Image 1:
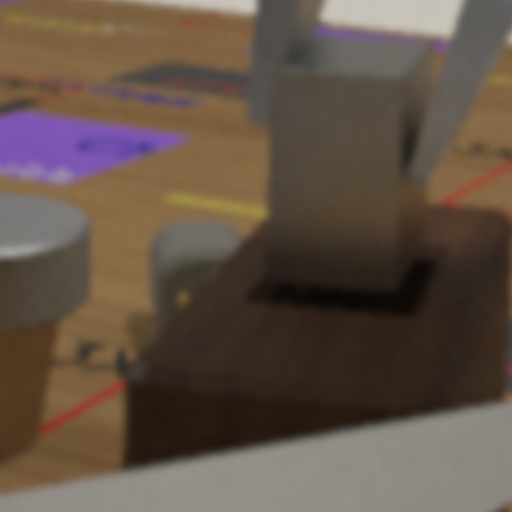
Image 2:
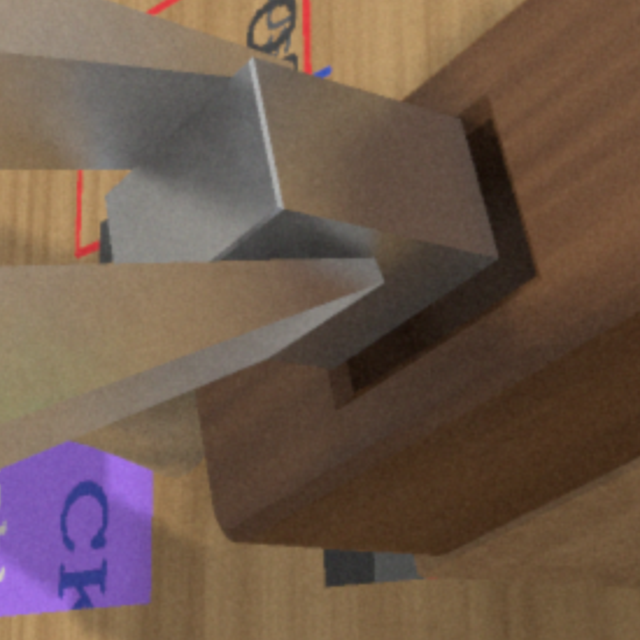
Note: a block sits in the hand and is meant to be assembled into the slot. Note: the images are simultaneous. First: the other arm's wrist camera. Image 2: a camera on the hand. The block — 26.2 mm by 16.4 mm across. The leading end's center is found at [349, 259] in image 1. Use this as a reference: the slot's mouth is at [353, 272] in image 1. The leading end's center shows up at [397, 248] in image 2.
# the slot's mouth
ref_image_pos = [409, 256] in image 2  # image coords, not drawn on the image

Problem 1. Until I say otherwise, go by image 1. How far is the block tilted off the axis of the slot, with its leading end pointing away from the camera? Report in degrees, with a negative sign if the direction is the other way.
0
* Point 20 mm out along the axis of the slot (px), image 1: [359, 123]
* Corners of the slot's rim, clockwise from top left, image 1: [307, 237], [439, 248], [406, 312], [257, 299]
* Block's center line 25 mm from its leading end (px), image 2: [204, 205]
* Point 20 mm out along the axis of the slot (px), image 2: [260, 224]
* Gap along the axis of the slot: 1.7 mm
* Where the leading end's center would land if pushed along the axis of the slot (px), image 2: [409, 251]
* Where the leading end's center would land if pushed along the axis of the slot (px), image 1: [349, 271]
